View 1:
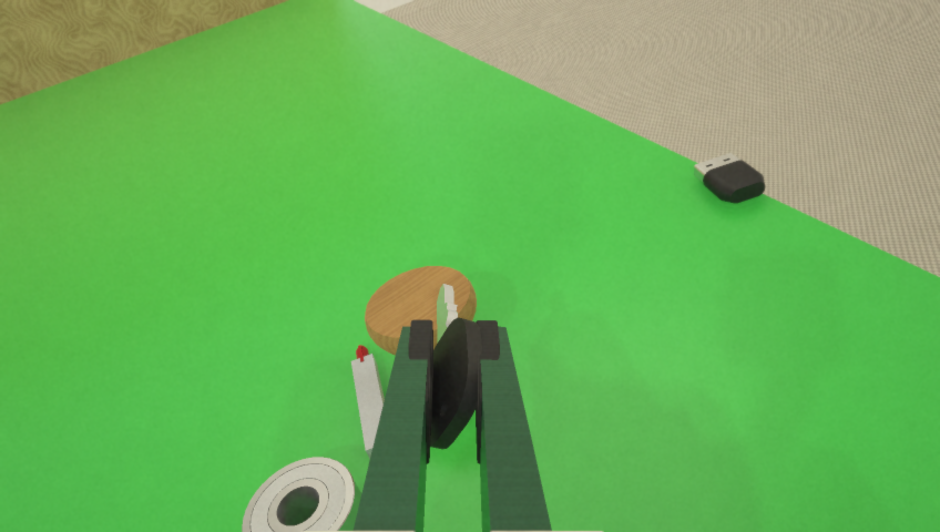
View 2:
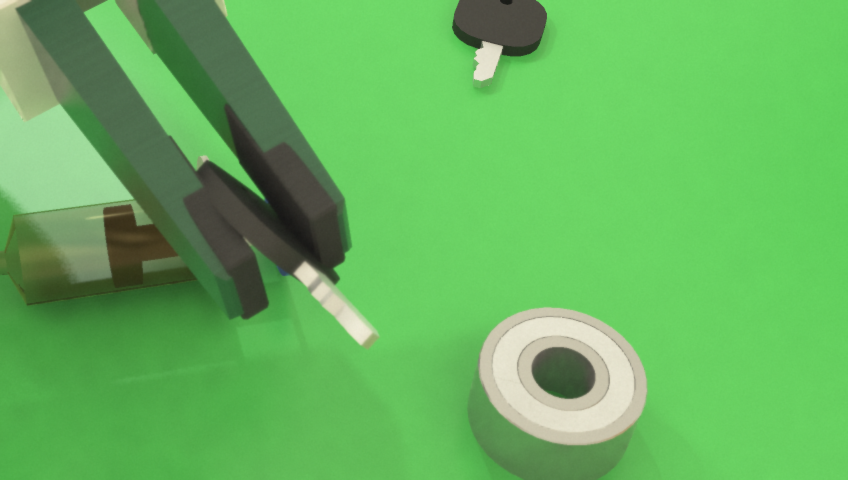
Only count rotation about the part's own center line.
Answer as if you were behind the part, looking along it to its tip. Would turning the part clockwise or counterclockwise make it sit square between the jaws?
counterclockwise
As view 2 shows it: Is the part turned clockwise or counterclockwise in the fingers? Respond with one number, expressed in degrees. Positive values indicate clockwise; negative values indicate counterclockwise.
-24
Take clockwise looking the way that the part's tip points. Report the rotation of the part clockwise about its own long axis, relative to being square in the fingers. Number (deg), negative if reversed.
24
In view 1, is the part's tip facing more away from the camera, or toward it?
away
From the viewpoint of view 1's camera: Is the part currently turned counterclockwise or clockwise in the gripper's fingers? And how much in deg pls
24 deg clockwise
